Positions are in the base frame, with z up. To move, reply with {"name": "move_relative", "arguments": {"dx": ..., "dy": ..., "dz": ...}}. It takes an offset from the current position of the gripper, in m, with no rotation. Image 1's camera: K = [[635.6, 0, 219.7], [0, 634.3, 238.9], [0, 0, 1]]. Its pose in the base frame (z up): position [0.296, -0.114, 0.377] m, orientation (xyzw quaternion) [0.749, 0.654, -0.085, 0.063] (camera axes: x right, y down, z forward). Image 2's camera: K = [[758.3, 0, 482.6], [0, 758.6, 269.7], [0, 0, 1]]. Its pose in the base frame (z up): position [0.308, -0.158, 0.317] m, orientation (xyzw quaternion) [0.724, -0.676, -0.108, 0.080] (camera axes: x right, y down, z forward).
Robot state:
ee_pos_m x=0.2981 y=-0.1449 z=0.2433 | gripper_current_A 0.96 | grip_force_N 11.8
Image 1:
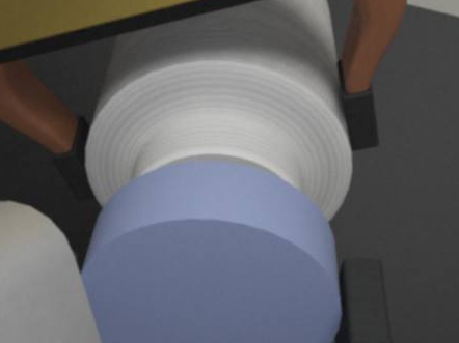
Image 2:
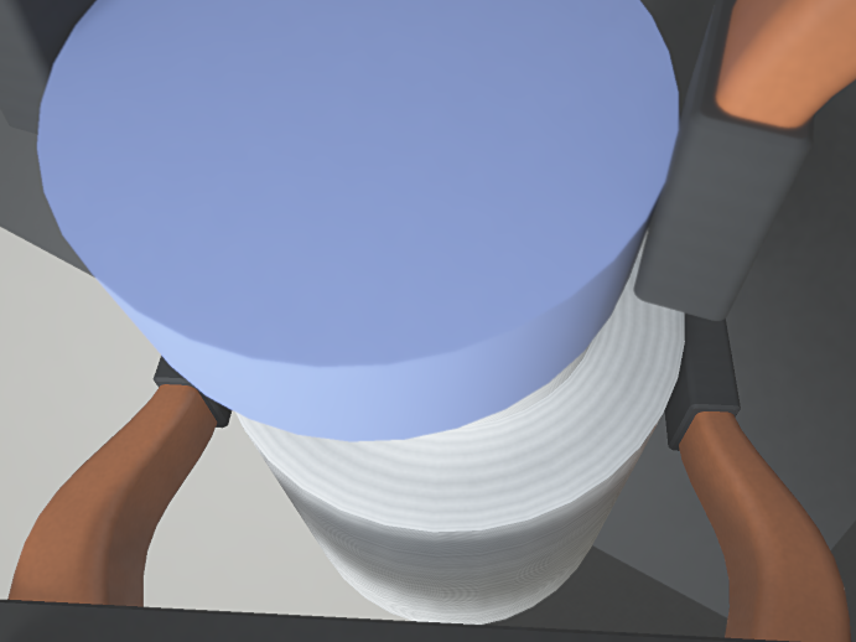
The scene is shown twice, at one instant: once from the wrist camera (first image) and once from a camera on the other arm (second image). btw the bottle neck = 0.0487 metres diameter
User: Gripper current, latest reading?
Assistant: 0.96 A
